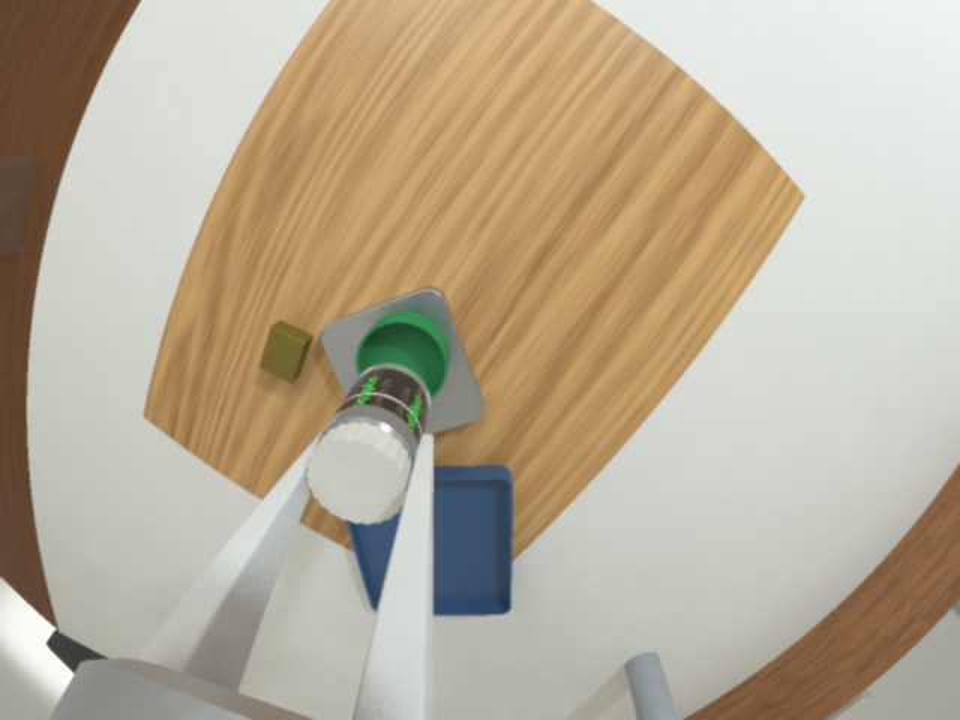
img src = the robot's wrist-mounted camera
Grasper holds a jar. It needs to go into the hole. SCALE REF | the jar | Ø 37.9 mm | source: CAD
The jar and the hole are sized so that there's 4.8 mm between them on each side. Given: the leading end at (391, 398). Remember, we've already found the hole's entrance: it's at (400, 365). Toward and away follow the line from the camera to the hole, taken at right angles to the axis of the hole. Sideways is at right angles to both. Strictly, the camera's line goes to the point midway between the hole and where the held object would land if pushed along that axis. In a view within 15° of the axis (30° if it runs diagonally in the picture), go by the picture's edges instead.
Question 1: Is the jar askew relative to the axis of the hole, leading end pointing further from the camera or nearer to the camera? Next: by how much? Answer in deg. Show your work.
If it were straight, the jar would be seen about 27° from end-on
It's seen about 27° from end-on
Its rear end leans 27 - 27 = 0°
Final answer: 0 degrees
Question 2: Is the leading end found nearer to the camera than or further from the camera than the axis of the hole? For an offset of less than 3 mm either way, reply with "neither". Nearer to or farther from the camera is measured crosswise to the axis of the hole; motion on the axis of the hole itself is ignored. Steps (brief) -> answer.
Leading end at (391, 398), hole at (400, 365)
Gap along the axis ≈ 28.7 mm
Pushed straight in, it lands at (401, 376)
Its miss has a component of 9.7 px further from the camera
Scale that way ≈ 1.71 px/mm
Offset = 9.7 / 1.71 = 5.7 mm
Final answer: further
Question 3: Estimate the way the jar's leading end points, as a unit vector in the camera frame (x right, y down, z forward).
[0.00, -0.34, 0.94]
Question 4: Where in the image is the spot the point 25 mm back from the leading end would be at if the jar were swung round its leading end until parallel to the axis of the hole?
(381, 423)
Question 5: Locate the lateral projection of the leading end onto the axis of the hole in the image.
(390, 386)
